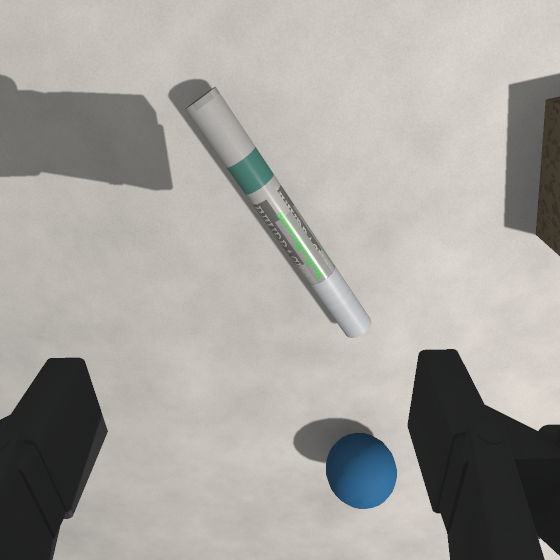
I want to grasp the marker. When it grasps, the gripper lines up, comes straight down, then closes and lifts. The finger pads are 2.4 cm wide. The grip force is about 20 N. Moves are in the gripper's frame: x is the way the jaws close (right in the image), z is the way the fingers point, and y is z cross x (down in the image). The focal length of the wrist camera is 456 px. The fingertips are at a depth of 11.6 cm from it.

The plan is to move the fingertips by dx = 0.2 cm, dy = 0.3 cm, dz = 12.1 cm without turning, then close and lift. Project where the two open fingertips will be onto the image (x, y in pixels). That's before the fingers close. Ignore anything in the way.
[189, 219] and [354, 214]

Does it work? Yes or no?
Yes

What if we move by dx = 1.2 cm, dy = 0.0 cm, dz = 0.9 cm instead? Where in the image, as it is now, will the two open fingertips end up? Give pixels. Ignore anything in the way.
[150, 372] and [447, 366]
